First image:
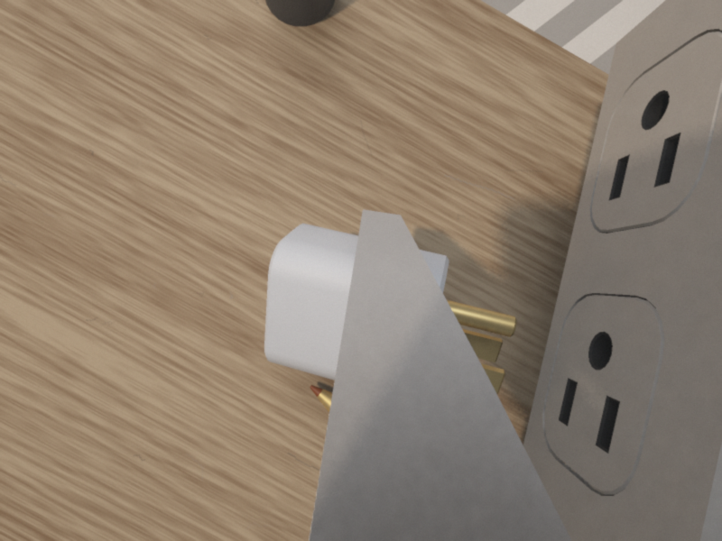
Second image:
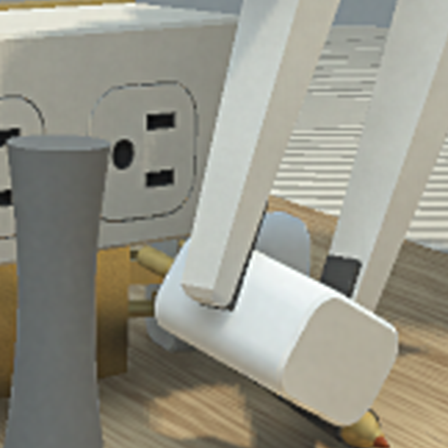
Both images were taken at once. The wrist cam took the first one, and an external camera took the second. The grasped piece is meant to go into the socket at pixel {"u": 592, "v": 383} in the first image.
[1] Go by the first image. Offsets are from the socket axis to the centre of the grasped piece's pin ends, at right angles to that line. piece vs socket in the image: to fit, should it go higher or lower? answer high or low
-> low
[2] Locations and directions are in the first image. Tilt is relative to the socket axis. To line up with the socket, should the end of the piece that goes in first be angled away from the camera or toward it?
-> away
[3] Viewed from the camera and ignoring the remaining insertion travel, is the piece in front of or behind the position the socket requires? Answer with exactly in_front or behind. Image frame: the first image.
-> behind
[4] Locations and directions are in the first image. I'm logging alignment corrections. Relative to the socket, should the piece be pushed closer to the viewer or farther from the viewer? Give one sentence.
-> It should be pushed closer to the viewer.
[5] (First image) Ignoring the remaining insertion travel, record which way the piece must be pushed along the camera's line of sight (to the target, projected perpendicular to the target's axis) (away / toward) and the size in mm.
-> Toward, 23 mm
